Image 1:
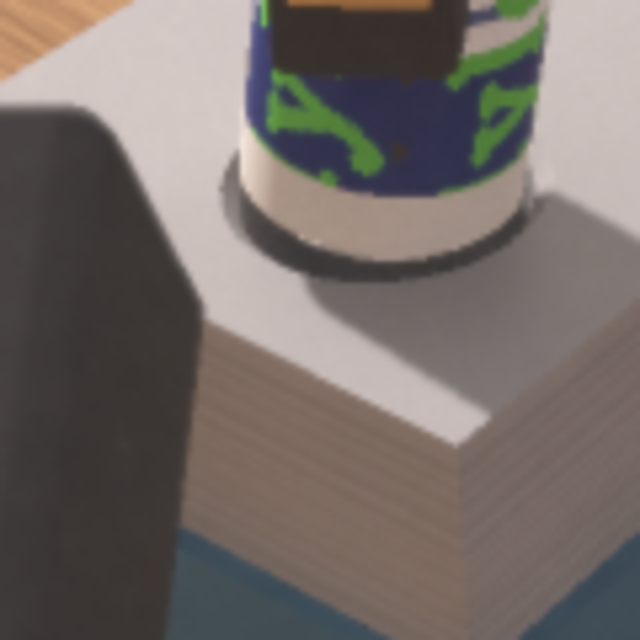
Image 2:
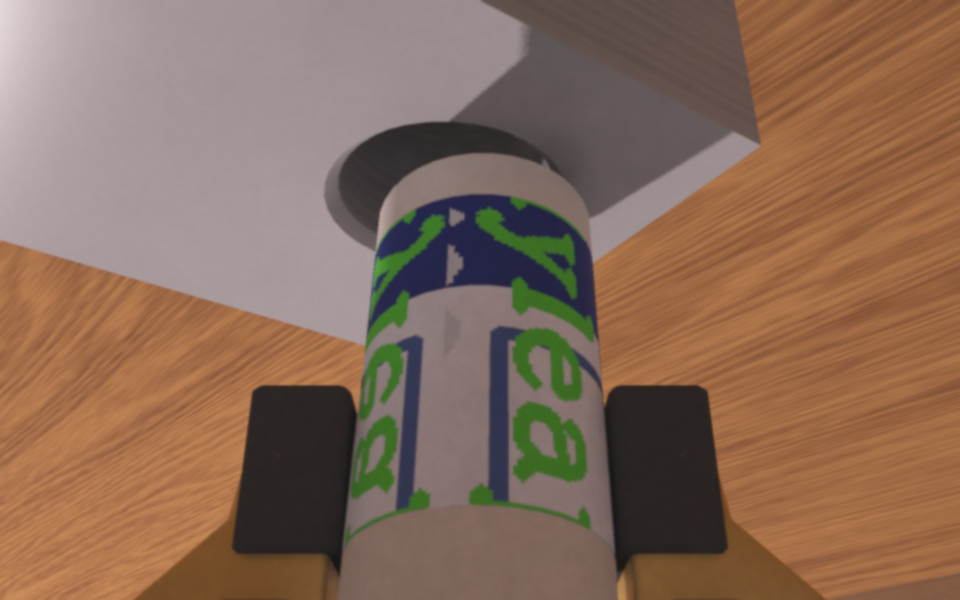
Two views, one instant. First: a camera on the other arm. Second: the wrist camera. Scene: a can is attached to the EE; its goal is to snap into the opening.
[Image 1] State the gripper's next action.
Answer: Tilt the can's rear end 9° to the left, pivoting on its leading end. Move the can 0.6 mm to the right and 4.6 mm further from the camera. Then slide it straight in.
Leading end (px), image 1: [380, 187]
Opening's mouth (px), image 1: [387, 181]
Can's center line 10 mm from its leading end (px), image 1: [392, 95]
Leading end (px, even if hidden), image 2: [484, 219]
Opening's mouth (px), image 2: [446, 201]
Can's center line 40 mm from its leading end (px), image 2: [479, 526]
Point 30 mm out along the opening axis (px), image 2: [441, 430]
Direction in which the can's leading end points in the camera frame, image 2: [0.02, -0.78, 0.62]
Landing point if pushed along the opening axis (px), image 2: [484, 200]
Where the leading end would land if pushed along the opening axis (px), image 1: [382, 212]
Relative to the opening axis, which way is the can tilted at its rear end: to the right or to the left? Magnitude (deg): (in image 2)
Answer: Left, 1°
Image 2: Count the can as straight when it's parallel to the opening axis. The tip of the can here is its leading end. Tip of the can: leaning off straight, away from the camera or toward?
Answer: Away
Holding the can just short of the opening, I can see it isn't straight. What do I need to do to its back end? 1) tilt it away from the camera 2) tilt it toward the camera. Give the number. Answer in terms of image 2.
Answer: 1
